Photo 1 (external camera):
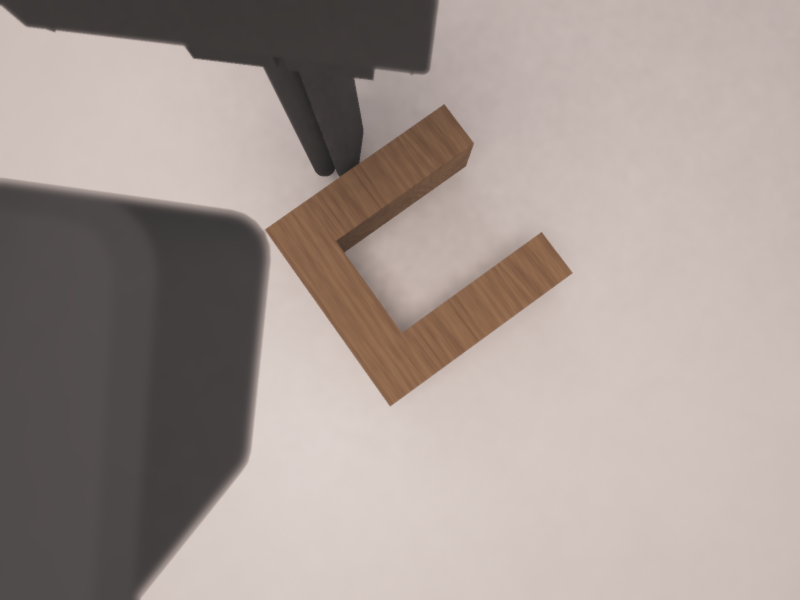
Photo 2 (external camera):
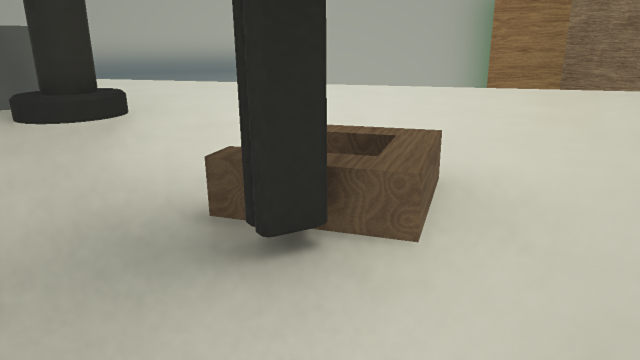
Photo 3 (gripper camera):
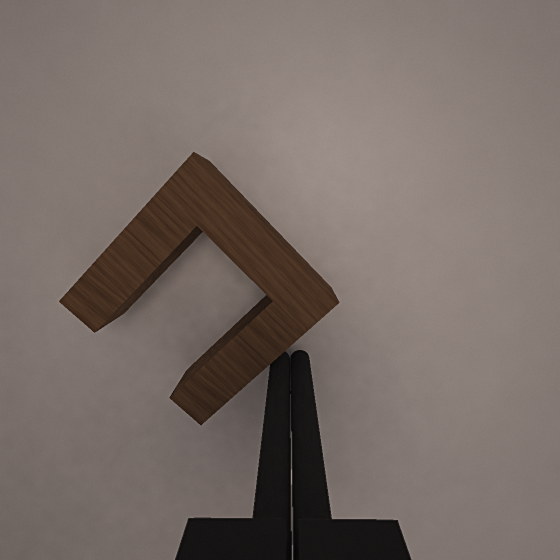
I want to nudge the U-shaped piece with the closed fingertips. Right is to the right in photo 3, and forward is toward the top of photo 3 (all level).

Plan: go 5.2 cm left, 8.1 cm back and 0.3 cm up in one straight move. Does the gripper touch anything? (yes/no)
no
